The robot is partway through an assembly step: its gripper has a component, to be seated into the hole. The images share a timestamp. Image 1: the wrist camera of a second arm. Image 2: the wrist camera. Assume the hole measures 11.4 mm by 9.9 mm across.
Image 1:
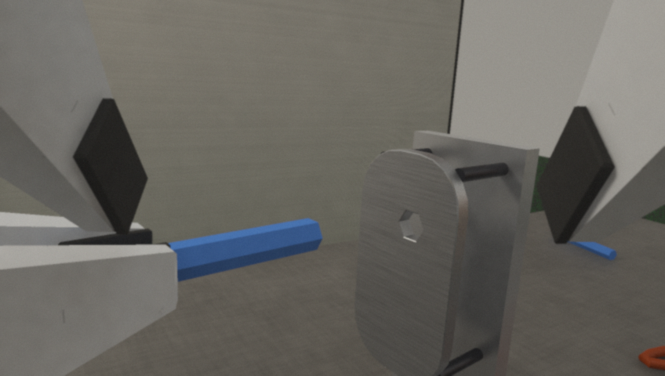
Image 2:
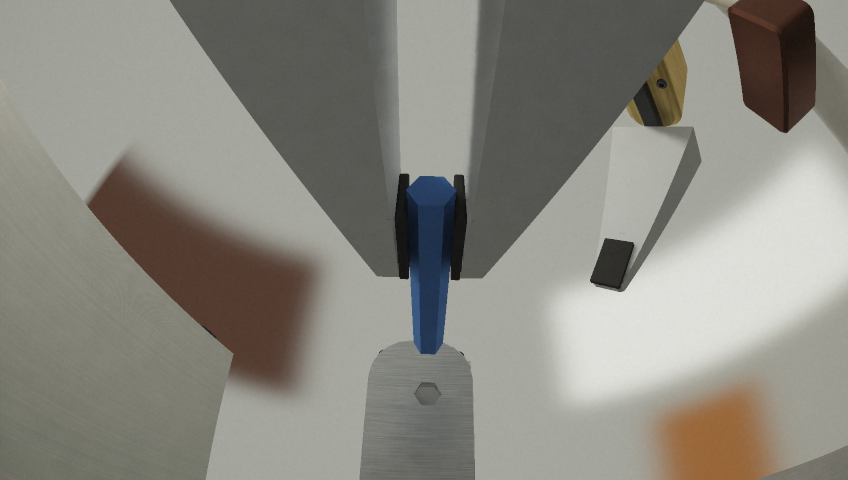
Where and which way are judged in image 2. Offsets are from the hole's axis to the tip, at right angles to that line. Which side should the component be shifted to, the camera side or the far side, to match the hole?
The camera side, 4.4 mm.
